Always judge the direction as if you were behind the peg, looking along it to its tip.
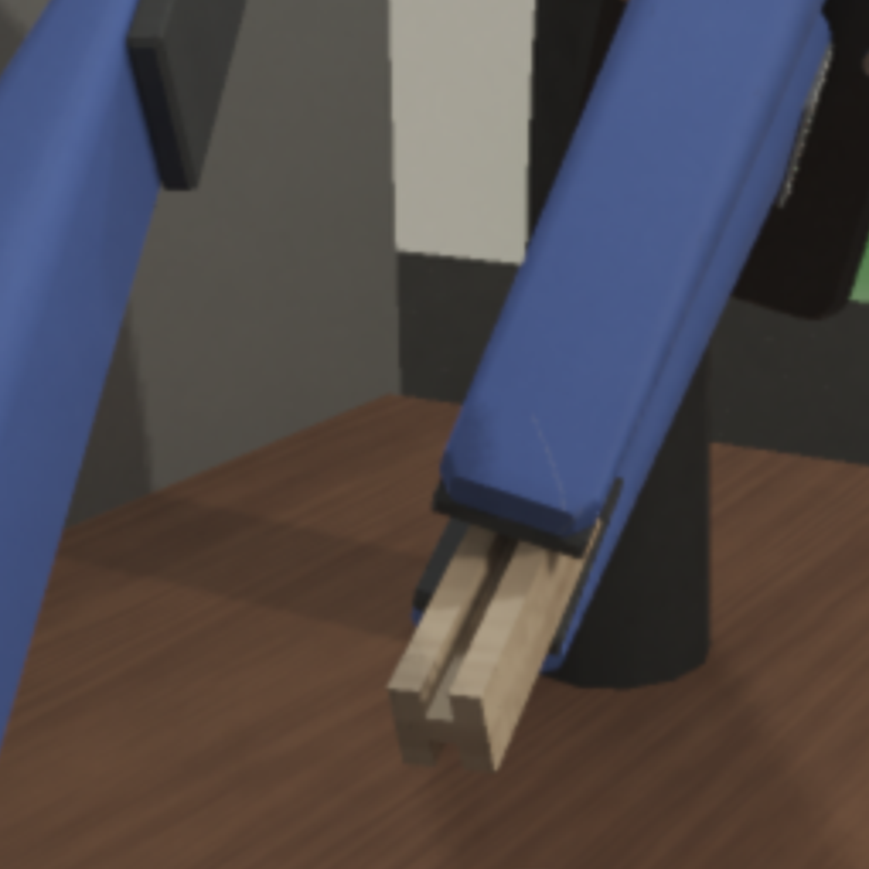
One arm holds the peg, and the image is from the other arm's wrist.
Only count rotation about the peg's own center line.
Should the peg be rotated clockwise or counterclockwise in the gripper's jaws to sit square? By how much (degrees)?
Counterclockwise, 19°
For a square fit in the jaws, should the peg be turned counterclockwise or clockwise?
Counterclockwise
